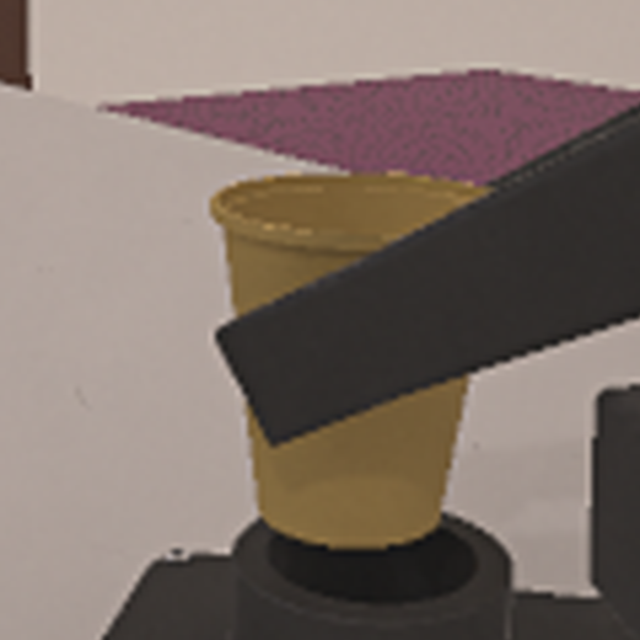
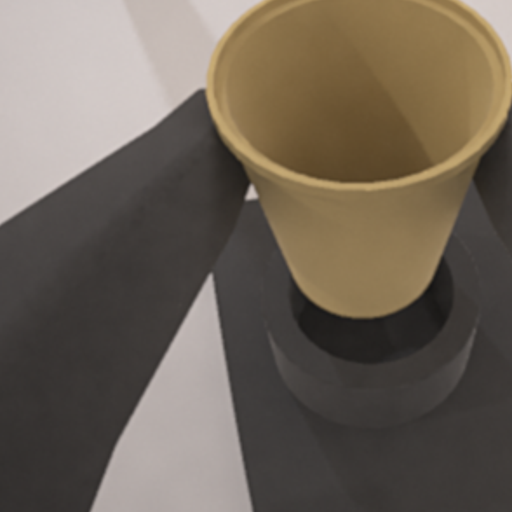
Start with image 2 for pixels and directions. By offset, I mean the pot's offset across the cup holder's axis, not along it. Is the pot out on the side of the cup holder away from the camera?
Yes
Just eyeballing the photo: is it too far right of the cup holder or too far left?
It's too far left.
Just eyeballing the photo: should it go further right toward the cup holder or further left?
It should go further right.
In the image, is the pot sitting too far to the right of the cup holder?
No
